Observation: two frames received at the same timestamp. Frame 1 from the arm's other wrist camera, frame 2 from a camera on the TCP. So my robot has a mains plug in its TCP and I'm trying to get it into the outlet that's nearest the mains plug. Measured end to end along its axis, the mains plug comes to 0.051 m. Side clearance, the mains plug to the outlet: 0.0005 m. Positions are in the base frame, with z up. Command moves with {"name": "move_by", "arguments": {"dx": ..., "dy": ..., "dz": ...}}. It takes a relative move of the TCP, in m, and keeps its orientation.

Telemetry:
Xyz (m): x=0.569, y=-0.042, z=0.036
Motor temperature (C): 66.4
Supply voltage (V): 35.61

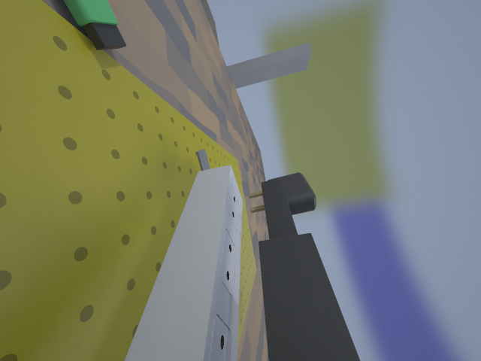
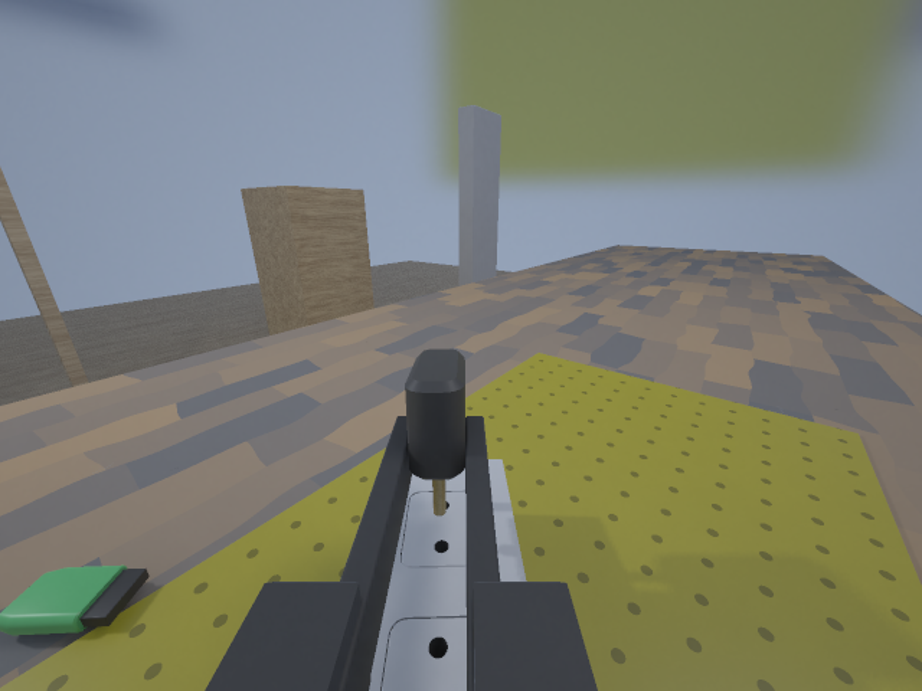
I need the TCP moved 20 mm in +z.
{"name": "move_by", "arguments": {"dx": 0.000, "dy": 0.000, "dz": 0.020}}
